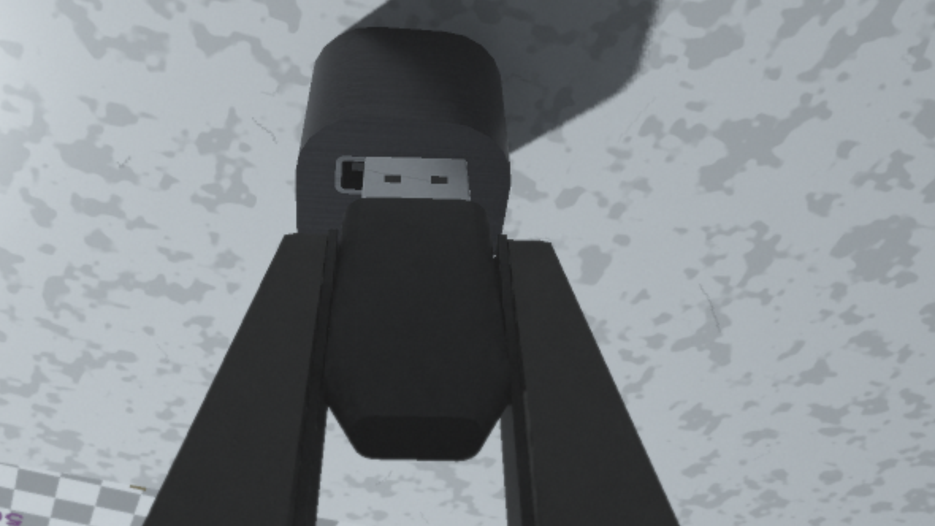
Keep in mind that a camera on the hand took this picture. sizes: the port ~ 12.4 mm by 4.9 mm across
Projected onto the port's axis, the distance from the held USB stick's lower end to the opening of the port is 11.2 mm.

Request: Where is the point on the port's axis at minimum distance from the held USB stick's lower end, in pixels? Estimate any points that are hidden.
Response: x=383, y=232
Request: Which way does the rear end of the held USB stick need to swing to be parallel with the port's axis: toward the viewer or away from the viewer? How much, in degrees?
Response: 11° away
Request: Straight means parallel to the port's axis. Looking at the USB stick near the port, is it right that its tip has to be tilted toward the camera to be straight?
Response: Yes
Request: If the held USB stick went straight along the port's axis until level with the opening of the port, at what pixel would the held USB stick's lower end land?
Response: x=416, y=119
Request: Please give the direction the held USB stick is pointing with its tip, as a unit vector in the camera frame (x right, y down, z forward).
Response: [0.00, -0.52, 0.85]
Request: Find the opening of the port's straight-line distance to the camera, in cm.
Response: 12.6 cm
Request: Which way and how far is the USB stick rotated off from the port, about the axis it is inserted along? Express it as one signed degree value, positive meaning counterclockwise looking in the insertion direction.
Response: +3°
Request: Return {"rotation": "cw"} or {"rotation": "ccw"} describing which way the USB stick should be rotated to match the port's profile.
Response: {"rotation": "cw"}
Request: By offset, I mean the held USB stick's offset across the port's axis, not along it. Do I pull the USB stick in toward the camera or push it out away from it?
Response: Push it out away from the camera, 9.6 mm.
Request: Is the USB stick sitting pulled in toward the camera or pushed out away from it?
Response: Pulled in toward the camera, 9.6 mm.
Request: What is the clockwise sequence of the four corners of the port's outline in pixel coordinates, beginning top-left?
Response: x=341, y=160, x=434, y=166, x=430, y=194, x=340, y=188
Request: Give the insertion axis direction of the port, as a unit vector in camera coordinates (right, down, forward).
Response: [0.01, -0.67, 0.75]
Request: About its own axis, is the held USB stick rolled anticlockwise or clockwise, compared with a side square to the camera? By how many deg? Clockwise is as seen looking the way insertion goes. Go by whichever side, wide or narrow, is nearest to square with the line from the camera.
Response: 2° clockwise
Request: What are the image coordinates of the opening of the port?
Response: x=386, y=177
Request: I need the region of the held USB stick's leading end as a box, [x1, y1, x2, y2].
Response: [365, 155, 466, 191]
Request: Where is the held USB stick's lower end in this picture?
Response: x=415, y=173
